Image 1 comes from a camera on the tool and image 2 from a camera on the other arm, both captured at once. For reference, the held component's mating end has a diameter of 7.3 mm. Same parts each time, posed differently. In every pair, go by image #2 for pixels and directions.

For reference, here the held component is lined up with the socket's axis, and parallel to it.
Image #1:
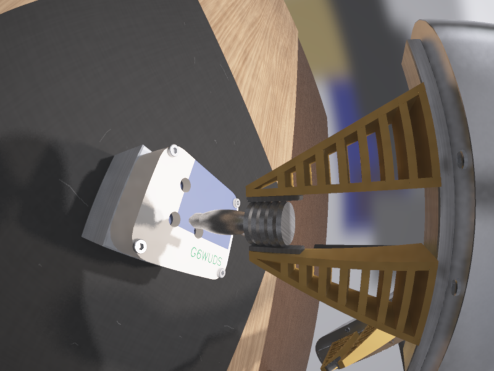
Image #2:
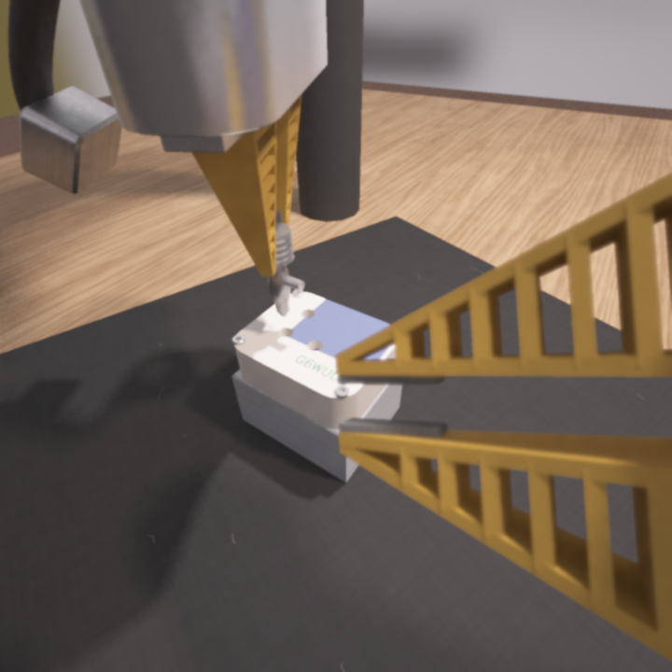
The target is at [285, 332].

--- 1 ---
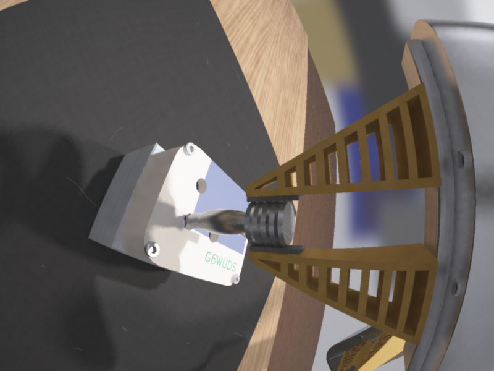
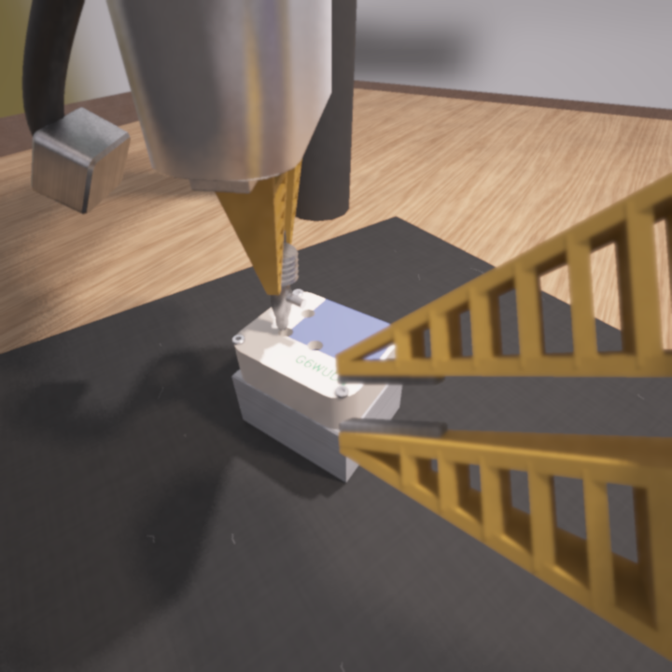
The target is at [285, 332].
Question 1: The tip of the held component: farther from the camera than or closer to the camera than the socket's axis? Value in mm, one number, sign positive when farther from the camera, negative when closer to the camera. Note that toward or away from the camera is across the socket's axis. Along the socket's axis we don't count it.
1.5

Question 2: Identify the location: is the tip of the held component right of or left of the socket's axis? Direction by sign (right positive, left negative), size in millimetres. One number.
-1.5

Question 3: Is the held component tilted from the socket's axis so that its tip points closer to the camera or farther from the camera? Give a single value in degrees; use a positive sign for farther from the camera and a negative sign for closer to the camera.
2

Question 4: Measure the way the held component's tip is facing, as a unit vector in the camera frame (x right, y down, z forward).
[-0.06, 0.75, 0.66]

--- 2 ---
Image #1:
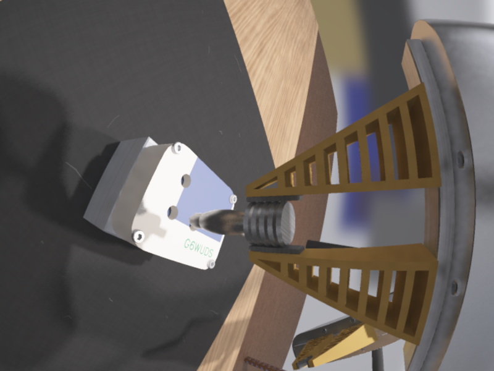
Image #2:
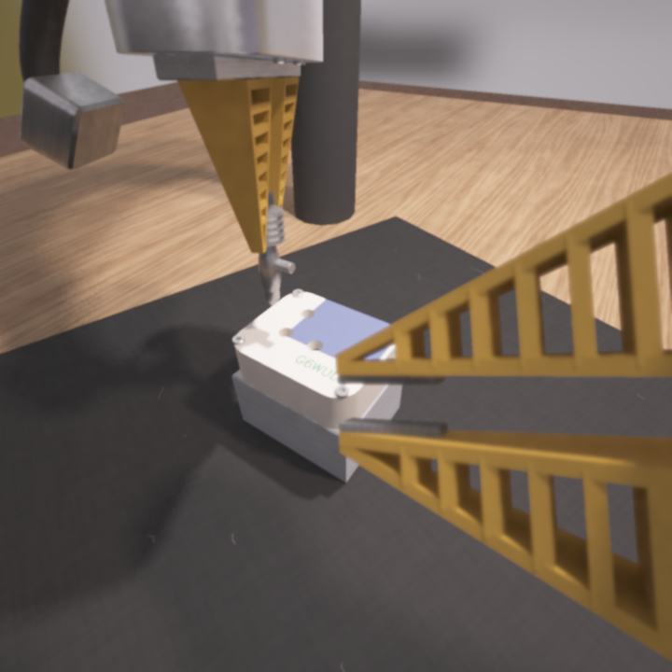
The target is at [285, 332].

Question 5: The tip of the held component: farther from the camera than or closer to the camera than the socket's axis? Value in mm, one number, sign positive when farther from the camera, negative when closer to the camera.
1.1

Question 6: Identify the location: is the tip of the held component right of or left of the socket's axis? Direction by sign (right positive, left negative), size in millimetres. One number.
-4.5

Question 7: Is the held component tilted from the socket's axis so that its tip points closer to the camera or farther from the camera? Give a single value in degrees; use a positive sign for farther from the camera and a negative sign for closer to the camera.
-7

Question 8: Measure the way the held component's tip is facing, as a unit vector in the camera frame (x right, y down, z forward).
[0.00, 0.84, 0.54]

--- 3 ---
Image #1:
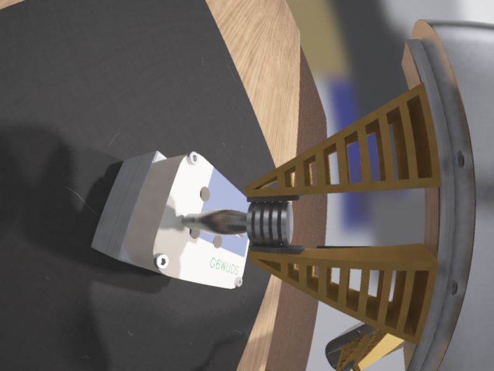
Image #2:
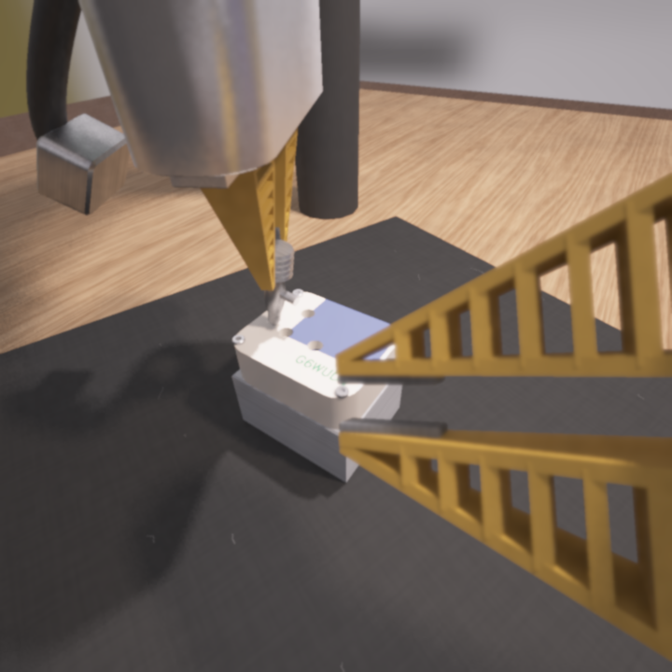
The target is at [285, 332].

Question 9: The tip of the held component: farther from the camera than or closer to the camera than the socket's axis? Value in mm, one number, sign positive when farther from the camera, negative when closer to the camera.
7.9

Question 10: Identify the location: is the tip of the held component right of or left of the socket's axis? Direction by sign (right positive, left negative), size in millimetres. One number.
-5.7

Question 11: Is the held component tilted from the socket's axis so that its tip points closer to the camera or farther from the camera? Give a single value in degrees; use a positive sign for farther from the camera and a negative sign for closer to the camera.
3

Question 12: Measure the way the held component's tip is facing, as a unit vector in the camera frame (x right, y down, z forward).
[-0.12, 0.74, 0.66]

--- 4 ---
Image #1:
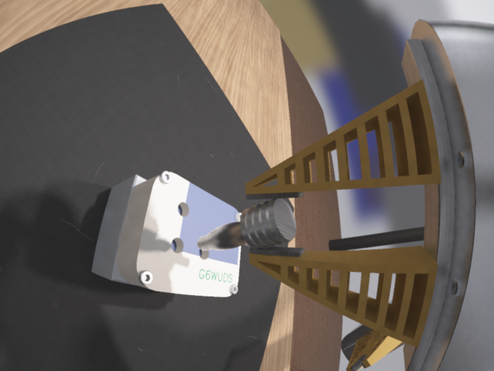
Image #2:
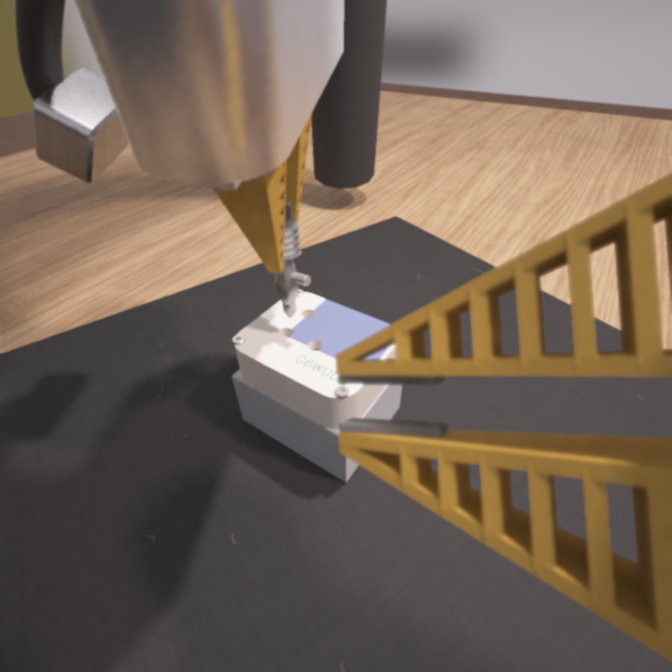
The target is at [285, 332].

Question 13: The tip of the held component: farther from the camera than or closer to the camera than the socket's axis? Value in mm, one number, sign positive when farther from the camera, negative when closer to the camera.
-2.1

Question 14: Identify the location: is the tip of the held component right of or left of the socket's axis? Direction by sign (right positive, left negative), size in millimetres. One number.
3.5

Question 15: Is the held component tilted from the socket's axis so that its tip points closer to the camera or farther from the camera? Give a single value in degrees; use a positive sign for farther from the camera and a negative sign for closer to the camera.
-9

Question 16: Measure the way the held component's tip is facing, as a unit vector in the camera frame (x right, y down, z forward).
[0.04, 0.86, 0.51]

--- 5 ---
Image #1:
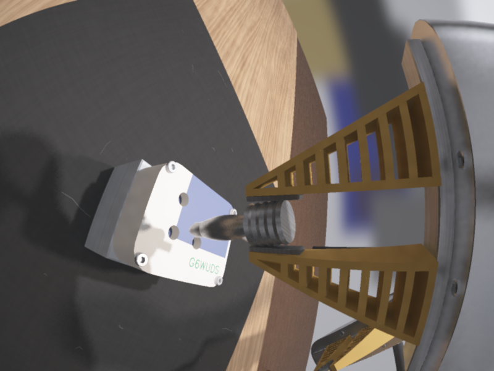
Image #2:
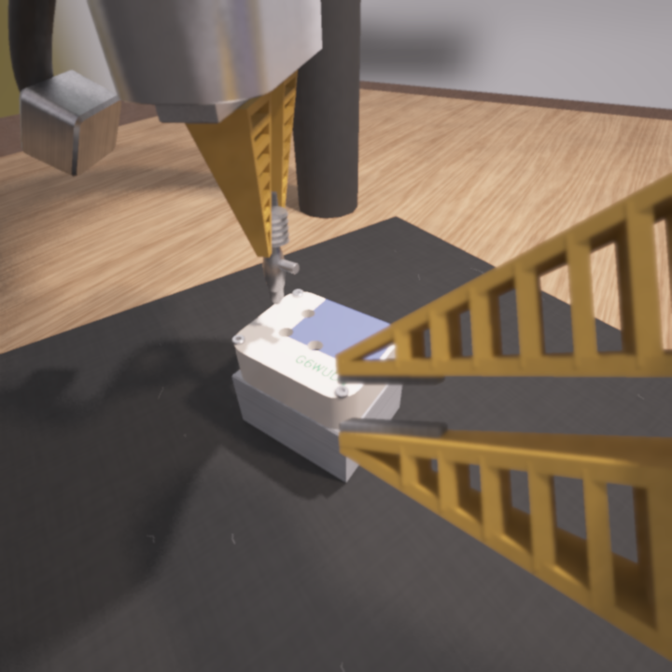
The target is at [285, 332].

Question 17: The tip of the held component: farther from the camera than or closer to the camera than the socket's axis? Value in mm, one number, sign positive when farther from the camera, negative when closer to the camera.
4.0

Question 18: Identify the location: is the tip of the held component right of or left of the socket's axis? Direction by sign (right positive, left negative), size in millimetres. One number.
-2.4

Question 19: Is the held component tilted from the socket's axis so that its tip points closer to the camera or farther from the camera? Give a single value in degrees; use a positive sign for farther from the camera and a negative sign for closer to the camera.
-6

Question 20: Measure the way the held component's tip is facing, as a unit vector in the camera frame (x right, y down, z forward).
[-0.01, 0.83, 0.56]
